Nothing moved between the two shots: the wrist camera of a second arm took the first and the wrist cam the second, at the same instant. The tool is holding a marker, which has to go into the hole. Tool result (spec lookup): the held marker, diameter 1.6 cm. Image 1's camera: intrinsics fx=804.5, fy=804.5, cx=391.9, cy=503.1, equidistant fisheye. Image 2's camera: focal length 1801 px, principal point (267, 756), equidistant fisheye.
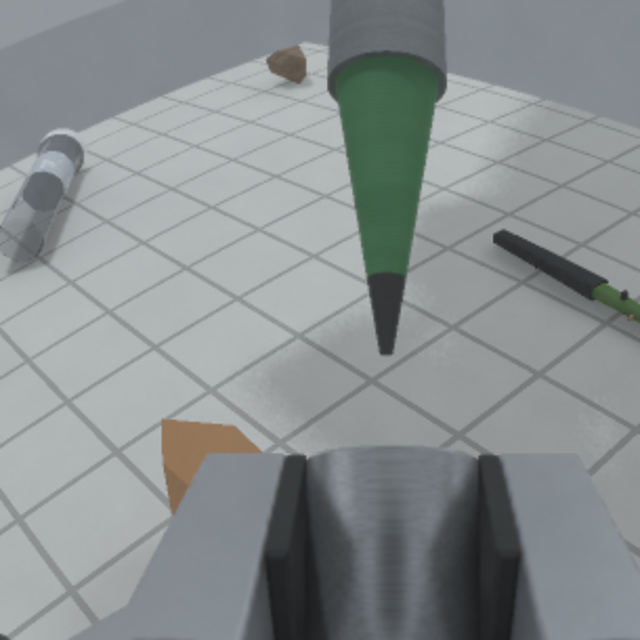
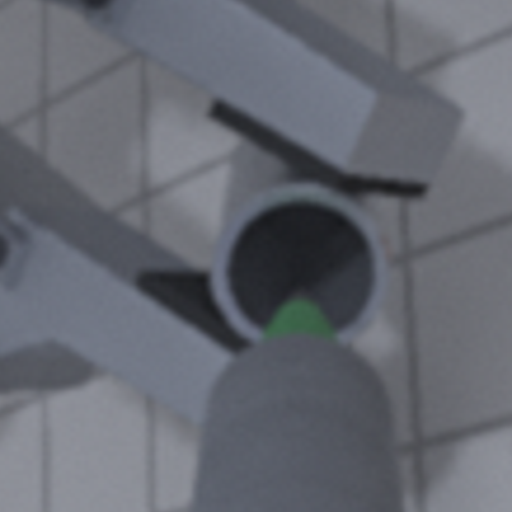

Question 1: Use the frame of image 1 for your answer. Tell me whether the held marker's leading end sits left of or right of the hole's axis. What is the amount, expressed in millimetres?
left, 0.7 mm

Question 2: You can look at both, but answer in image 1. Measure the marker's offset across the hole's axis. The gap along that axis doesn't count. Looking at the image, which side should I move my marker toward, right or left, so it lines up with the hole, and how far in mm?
Right, 0.7 mm

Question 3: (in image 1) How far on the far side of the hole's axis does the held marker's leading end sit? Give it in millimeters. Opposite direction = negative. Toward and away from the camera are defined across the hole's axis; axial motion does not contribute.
-0.3
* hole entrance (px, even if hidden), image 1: (392, 458)
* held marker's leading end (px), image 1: (386, 354)
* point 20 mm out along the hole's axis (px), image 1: (392, 294)
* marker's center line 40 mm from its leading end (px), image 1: (387, 73)
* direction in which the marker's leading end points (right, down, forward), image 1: [0.00, 1.00, -0.09]
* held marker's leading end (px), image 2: (300, 297)
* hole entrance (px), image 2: (301, 272)
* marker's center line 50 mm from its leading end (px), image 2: (298, 478)
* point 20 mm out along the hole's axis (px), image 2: (300, 325)
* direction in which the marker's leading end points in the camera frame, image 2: [0.02, -0.52, 0.86]
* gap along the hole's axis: 12.4 mm
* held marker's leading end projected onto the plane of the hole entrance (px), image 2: (301, 265)
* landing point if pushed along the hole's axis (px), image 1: (386, 457)

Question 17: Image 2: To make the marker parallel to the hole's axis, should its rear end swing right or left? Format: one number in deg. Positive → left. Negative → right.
0
